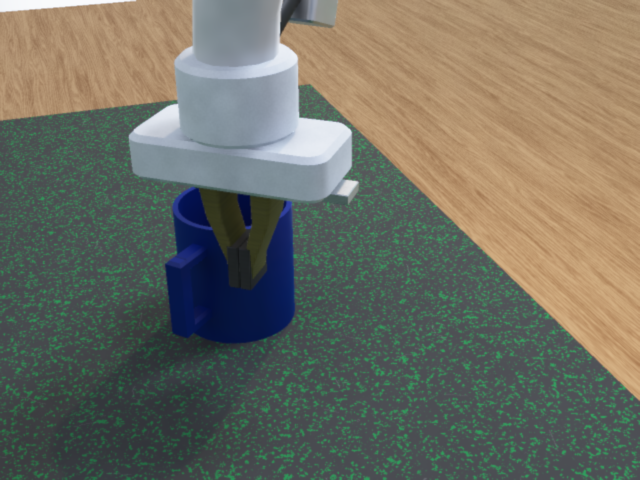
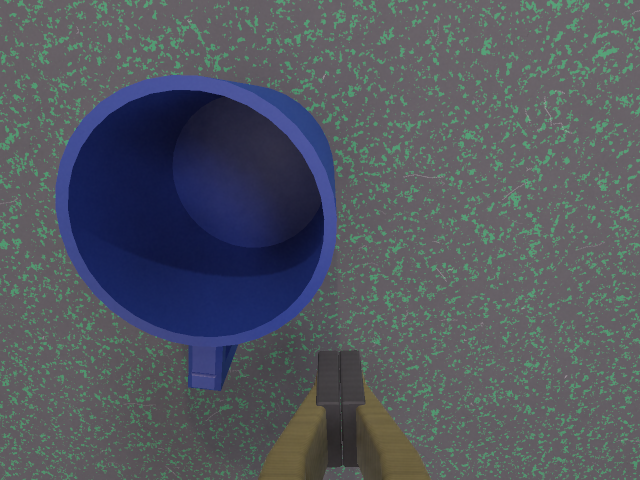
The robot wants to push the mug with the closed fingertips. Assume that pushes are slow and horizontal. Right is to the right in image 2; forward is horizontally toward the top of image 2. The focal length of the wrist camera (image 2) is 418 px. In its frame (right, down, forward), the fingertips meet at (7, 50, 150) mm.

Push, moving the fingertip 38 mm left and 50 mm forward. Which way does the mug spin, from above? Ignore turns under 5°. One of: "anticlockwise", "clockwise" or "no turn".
no turn
